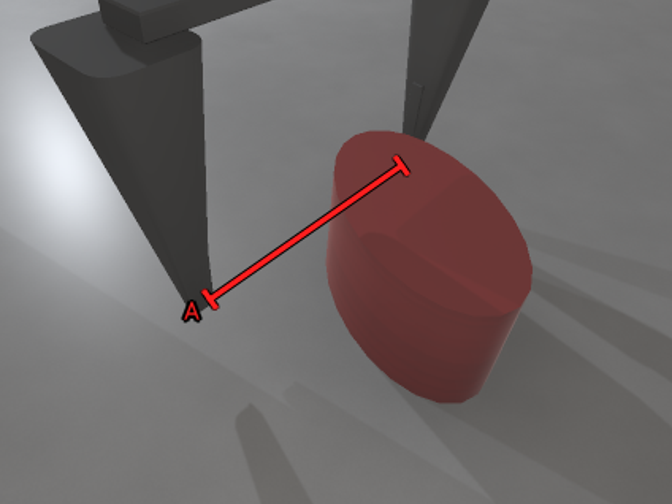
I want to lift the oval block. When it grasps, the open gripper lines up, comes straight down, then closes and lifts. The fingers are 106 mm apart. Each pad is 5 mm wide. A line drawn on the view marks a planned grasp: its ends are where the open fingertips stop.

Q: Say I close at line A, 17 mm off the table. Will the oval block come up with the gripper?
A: No.
